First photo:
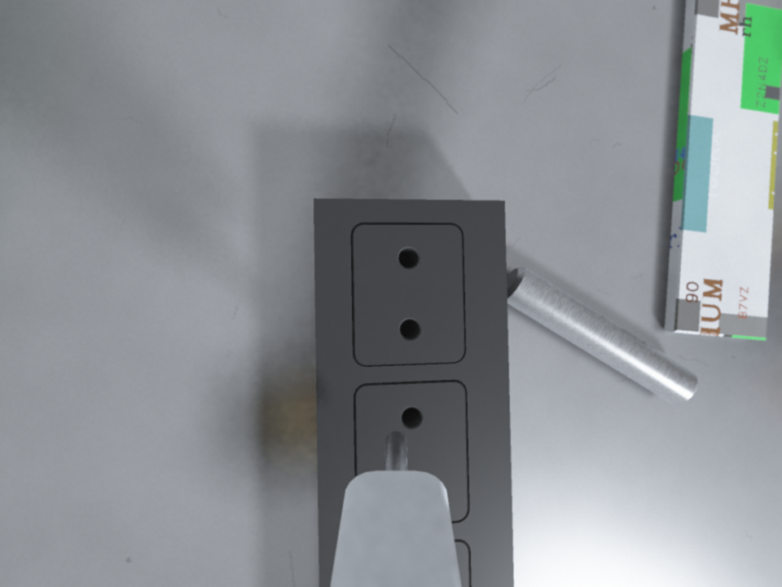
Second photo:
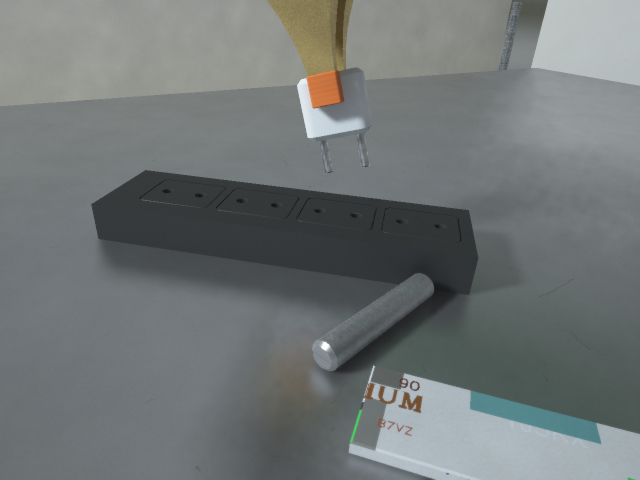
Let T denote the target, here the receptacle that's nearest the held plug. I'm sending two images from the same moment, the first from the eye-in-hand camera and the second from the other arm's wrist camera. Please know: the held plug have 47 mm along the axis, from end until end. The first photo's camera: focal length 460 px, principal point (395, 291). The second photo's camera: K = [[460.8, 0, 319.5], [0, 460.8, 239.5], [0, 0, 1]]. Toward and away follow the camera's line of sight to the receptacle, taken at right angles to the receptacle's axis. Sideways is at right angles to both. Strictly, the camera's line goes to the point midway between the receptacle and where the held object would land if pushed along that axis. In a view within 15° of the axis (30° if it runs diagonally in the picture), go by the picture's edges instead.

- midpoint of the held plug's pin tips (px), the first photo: (395, 477)
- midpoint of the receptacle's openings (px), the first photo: (412, 453)
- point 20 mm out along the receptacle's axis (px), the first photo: (427, 482)
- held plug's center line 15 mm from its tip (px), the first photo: (395, 530)
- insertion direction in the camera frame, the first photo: [-0.13, 0.03, 0.99]
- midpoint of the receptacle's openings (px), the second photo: (337, 213)
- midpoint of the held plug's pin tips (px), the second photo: (347, 169)
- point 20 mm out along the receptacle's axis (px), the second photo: (340, 176)
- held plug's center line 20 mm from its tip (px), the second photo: (339, 129)
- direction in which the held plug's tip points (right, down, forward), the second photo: [0.20, 0.93, 0.30]
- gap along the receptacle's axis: 21.4 mm
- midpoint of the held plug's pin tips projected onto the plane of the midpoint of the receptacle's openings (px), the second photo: (344, 207)
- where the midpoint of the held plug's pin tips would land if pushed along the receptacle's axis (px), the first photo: (385, 447)
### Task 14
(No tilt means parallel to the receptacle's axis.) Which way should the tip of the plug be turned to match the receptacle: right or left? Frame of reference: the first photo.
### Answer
Left
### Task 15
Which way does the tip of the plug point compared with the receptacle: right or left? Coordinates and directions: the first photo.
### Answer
Right
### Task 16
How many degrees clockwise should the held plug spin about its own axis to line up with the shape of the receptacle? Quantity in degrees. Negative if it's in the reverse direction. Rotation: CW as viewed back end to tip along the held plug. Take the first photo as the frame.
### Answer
0
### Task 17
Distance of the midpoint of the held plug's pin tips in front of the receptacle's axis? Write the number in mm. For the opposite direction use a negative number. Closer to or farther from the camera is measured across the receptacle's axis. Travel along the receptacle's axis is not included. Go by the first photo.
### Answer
+4.7
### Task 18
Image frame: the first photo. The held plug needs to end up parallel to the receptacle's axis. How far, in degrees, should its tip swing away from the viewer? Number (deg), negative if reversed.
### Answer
+12
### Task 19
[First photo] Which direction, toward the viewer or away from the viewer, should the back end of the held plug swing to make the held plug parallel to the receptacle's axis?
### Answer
toward
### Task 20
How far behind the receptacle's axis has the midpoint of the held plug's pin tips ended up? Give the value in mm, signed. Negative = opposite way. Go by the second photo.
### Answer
+6.8
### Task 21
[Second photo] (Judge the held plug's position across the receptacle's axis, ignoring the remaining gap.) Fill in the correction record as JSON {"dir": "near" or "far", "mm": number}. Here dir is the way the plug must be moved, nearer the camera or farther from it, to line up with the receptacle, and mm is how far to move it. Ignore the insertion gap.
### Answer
{"dir": "near", "mm": 6.8}
